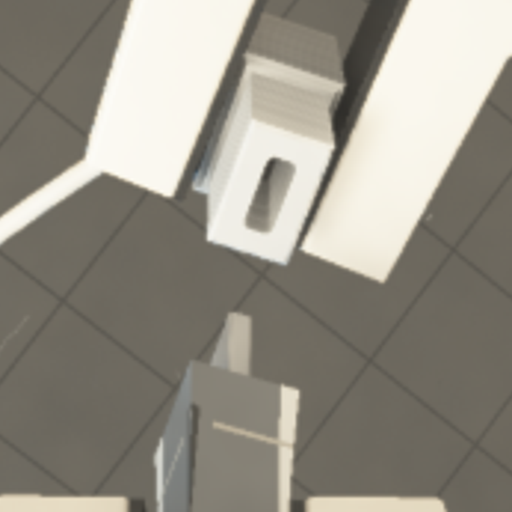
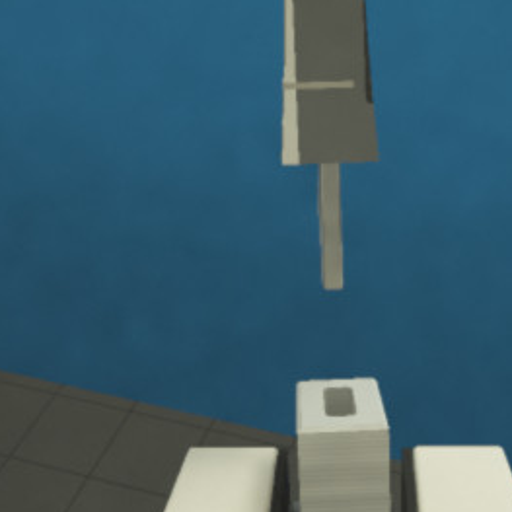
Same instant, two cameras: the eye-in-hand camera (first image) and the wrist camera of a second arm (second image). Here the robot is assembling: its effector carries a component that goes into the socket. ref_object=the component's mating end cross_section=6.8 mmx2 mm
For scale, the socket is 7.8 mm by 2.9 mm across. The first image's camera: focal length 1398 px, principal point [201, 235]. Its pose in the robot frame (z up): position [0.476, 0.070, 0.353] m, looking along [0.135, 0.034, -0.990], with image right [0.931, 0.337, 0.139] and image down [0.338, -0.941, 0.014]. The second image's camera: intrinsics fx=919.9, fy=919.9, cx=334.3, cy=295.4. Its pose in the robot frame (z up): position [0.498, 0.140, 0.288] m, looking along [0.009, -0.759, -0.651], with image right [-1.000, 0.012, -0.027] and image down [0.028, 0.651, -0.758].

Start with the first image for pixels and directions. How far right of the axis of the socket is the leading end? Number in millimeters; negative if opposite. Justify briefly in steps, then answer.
Leading end at [228, 343], socket at [269, 195]
Gap along the axis ≈ 8.8 mm
Pushed straight in, it lands at [229, 297]
Its miss has a component of 41.3 px left
Scale that way ≈ 10.51 px/mm
Offset = 41.3 / 10.51 = 3.9 mm
Answer: -3.9
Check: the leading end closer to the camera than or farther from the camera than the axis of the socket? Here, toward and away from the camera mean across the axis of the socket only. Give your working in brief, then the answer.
The first image: leading end at [228, 343], socket at [269, 195]
The second image: leading end at [331, 282], socket at [339, 401]
Let g be the gap along the axis, d the offset away from the first image's camera, and s the offset to the right in the first image
s ≈ -3.9 mm
In the first image it looks 13.2 mm out along the axis: 0.41 g + 0.91 d + 0.03 s = 13.2
In the second image it looks 12.3 mm out along the axis: 0.94 g + 0.33 d - 0.13 s = 12.3
Solving: g = 8.8 mm, d = 10.7 mm
Answer: farther
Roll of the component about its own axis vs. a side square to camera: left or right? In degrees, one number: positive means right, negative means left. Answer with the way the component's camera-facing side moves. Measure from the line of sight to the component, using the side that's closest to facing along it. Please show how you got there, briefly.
Across its leading end, its midline runs from [218, 340] to [239, 346]
Square to the camera, that would run from [218, 343] to [239, 343]
So it's rolled about 16° right
Answer: 16
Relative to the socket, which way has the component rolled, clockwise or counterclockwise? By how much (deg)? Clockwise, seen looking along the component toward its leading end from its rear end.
counterclockwise, 1 deg
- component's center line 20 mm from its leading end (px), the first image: [224, 476]
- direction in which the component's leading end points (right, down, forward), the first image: [0.03, -0.45, 0.89]
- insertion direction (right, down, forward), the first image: [0.03, -0.43, 0.90]
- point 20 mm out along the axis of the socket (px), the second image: [332, 189]
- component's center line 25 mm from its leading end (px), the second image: [324, 33]
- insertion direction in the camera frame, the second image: [0.03, 0.97, 0.25]
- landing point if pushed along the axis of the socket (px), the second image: [334, 363]
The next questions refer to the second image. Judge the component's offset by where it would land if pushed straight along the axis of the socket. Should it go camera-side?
Yes.
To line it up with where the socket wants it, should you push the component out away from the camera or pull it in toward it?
Pull in
